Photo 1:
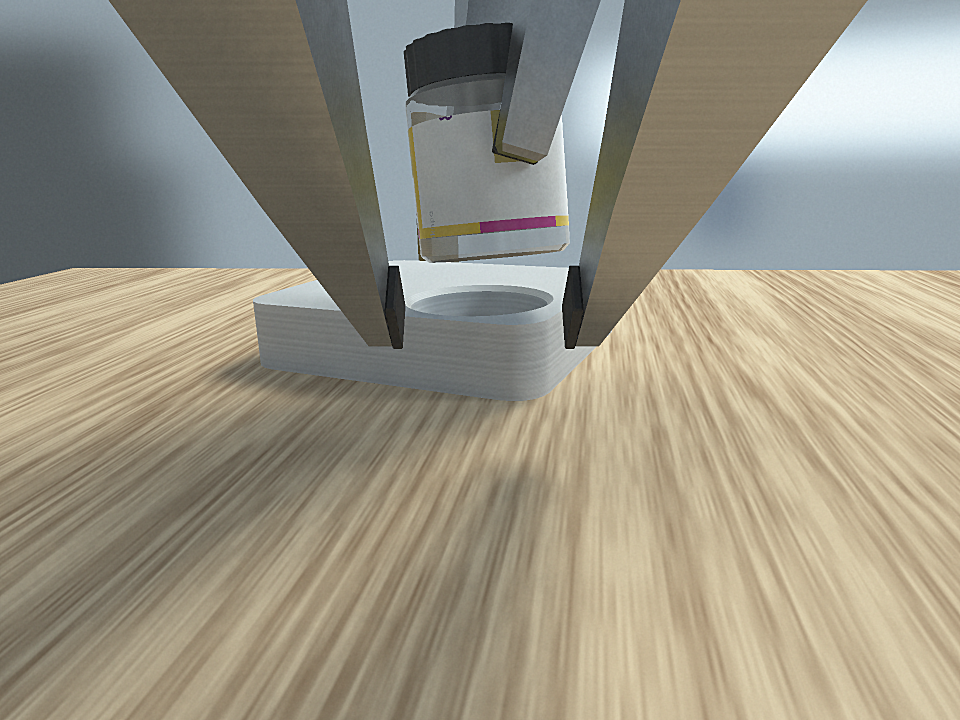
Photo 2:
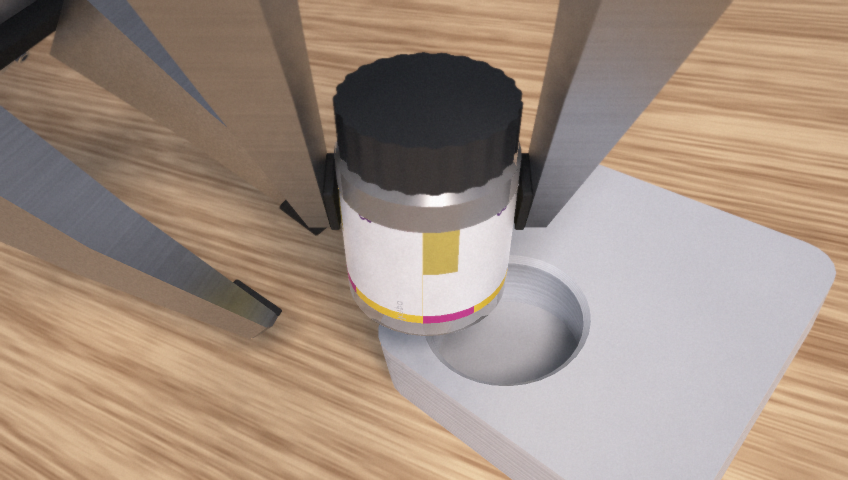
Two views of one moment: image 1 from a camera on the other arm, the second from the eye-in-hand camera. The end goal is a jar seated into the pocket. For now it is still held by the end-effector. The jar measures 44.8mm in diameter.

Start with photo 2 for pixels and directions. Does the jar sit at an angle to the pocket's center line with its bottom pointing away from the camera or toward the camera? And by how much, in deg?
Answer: Toward, 1°
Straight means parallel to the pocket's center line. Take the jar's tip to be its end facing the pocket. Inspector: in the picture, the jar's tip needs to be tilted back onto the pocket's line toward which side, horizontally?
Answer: Right
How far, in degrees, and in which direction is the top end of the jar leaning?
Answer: 8° to the right
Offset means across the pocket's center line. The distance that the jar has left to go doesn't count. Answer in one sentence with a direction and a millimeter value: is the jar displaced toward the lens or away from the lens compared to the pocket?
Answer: It is displaced 2.3 mm away from the lens.
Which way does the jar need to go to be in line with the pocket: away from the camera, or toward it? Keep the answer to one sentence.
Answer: It needs to go toward the camera.
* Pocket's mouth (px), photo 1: [478, 298]
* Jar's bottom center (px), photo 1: [495, 256]
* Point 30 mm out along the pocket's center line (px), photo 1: [476, 208]
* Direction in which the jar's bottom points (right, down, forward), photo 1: [0.09, 0.98, 0.18]
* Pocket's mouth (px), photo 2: [505, 314]
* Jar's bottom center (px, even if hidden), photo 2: [427, 279]
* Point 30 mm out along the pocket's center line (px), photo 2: [500, 244]
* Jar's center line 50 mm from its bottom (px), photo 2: [427, 131]
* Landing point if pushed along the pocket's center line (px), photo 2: [434, 317]
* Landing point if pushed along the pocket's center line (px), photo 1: [496, 312]
